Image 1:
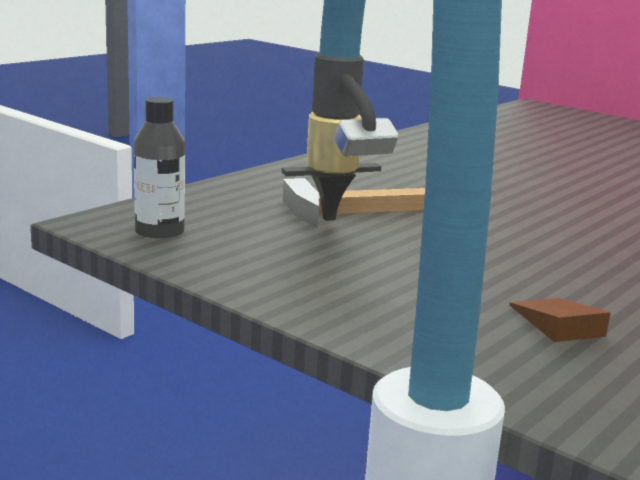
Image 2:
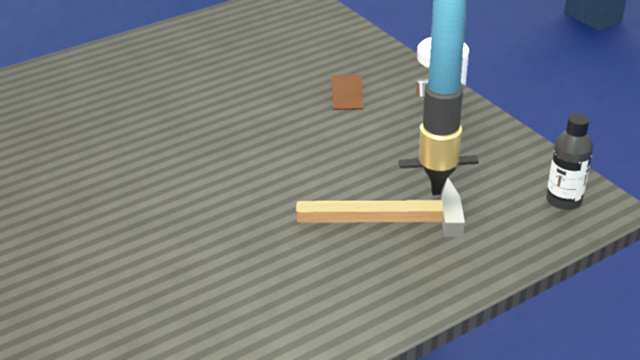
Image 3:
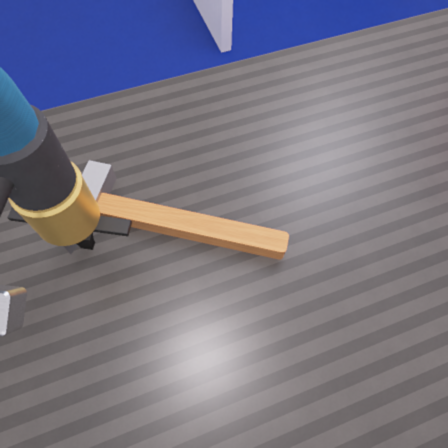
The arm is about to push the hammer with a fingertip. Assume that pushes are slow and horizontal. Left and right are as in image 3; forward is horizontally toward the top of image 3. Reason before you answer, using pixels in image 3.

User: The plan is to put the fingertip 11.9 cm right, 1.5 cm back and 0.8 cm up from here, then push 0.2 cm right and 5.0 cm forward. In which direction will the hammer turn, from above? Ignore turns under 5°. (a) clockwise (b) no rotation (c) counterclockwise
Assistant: Center of mass: [101, 202]
Path: [202, 256] to [205, 213]
Looking along the push, its line passes 11.3 cm right of the center of mass.
Pushing on the right turns it counterclockwise.
Answer: c
